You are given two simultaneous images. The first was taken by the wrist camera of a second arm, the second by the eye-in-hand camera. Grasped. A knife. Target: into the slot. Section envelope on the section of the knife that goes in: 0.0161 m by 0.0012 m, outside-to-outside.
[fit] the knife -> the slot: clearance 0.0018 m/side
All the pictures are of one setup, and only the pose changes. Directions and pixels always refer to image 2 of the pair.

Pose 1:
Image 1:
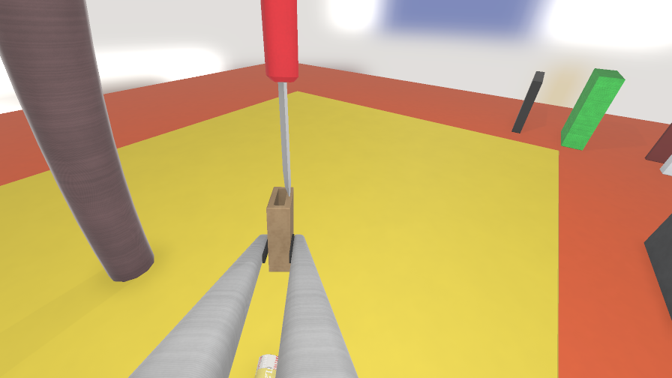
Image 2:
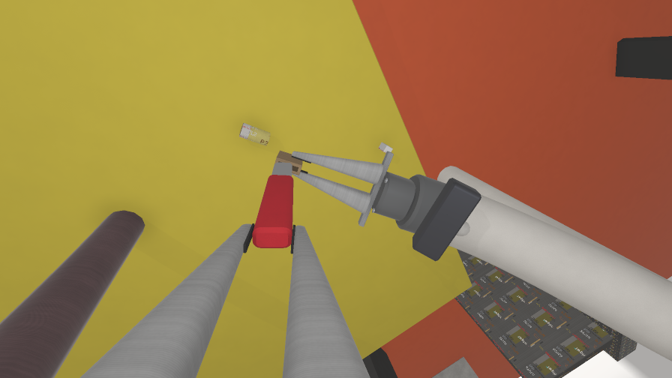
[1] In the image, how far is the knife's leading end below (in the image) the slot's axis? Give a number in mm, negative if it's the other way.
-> -4.1
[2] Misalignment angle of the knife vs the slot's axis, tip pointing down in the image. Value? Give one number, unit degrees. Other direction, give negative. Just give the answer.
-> -3

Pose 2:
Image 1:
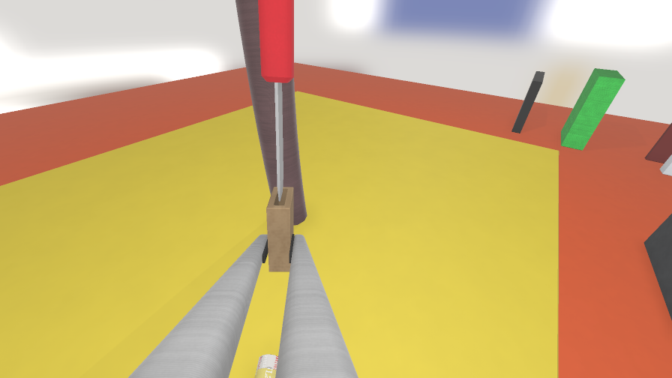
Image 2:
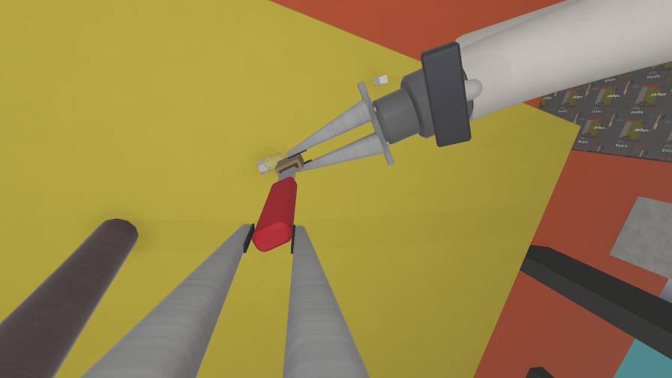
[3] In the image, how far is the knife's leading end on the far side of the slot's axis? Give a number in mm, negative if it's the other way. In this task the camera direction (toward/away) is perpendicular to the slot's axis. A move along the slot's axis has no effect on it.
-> 0.2
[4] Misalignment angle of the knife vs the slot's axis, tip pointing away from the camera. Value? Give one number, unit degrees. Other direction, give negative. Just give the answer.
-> 0
